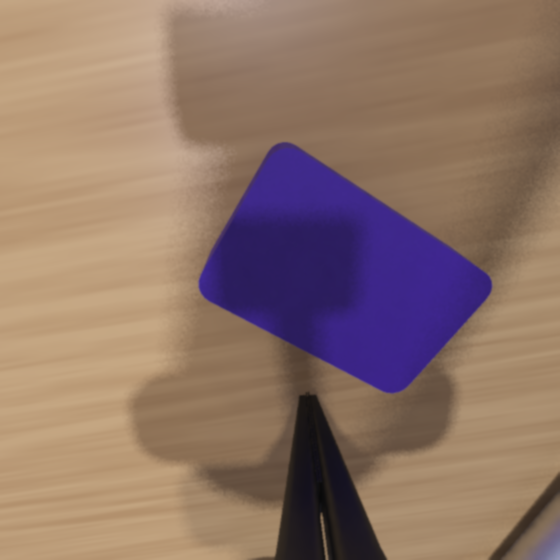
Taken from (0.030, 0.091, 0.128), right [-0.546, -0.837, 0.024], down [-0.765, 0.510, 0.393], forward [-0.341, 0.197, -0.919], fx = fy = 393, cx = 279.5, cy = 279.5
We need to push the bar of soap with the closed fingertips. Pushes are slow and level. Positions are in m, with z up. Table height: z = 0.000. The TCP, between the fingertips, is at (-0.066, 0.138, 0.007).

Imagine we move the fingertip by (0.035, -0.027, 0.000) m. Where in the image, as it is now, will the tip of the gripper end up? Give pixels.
(321, 306)

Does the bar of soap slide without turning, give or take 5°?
Yes.

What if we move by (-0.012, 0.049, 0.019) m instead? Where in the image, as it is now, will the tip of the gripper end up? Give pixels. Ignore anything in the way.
(219, 521)

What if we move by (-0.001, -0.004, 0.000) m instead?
(316, 403)

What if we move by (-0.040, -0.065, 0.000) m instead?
(502, 398)
